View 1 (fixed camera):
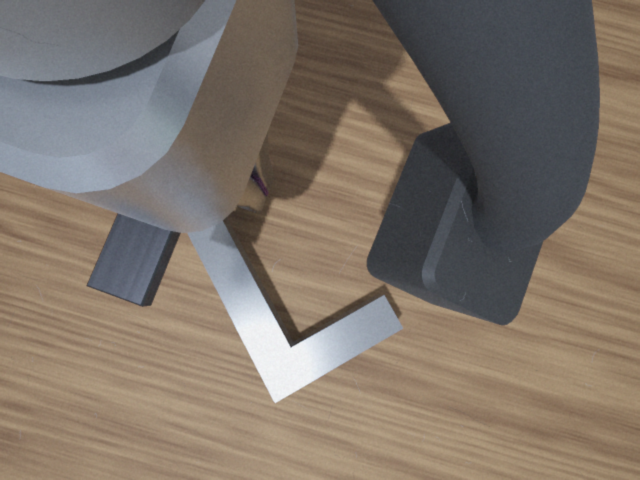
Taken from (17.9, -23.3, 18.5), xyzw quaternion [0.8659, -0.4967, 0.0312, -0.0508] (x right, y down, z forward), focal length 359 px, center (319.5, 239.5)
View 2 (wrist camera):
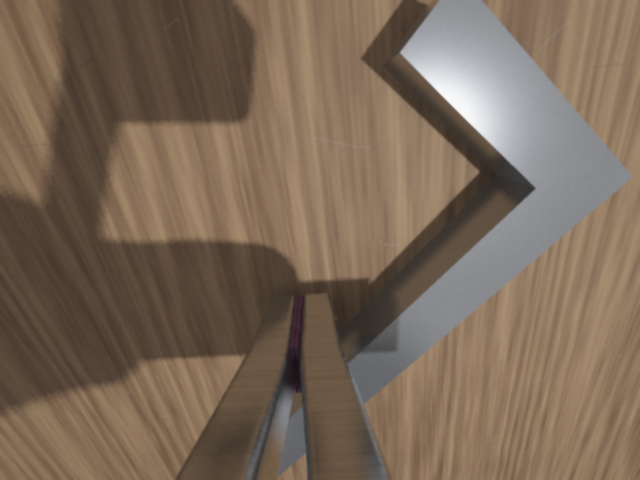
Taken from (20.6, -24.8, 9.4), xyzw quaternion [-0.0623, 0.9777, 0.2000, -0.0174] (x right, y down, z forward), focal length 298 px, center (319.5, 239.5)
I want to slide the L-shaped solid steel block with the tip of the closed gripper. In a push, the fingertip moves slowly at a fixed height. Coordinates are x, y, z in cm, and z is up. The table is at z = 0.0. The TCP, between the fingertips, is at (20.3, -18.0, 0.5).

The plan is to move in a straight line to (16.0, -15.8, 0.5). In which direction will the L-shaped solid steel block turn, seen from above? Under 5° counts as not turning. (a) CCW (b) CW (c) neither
a
